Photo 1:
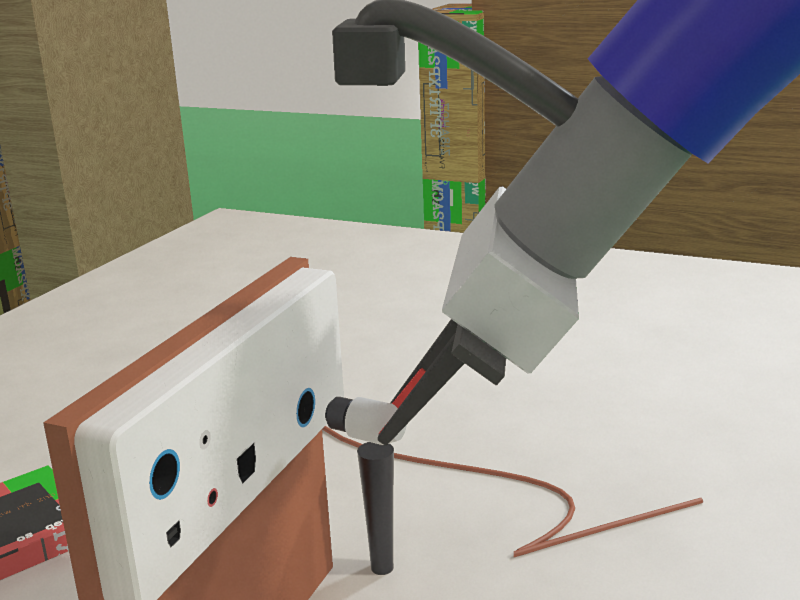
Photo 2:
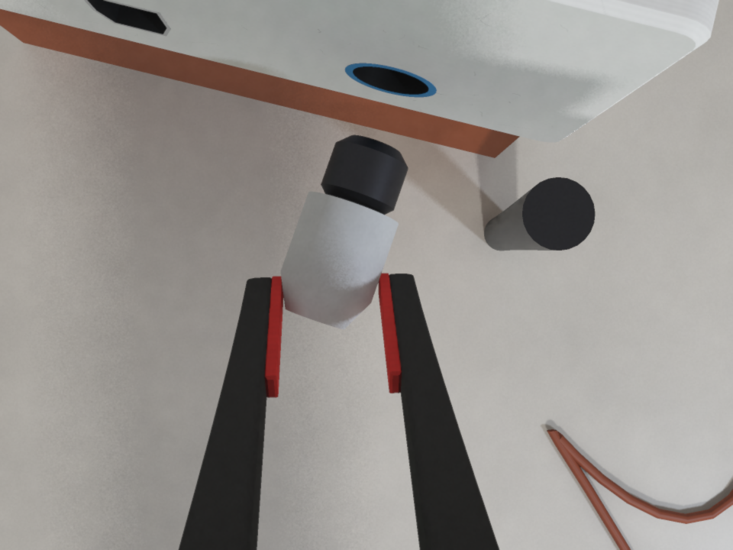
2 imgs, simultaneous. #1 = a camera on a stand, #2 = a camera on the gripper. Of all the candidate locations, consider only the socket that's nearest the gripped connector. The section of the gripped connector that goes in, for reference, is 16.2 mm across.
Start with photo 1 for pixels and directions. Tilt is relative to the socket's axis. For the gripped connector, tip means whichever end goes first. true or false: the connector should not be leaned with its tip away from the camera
true
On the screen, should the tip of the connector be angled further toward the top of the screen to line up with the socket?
No
